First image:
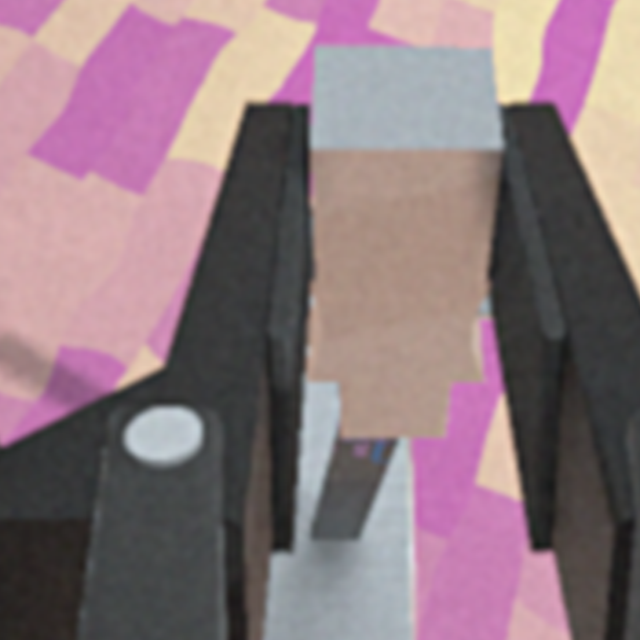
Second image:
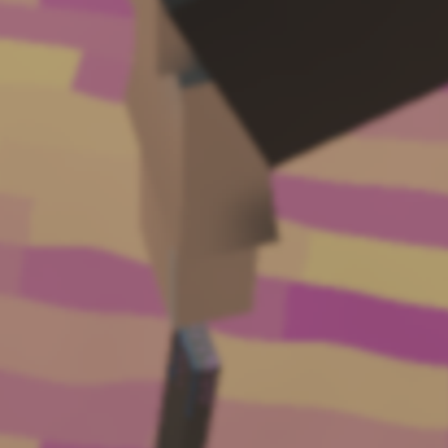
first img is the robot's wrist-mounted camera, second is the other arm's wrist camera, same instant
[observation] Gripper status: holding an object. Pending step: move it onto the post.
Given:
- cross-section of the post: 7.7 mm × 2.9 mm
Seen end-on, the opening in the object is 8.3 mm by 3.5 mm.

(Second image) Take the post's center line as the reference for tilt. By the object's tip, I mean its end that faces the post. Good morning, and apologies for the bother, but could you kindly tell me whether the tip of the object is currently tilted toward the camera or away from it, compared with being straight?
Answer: Away
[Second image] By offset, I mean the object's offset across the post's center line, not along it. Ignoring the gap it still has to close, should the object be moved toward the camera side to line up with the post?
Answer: Yes
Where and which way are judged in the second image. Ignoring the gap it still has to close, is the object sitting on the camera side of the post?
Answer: No
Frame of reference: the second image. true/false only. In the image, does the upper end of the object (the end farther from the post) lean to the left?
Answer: true
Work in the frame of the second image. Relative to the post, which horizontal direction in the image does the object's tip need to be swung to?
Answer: Left
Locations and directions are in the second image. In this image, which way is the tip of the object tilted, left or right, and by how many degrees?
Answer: Right, 5 degrees
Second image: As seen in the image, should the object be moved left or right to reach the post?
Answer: Right
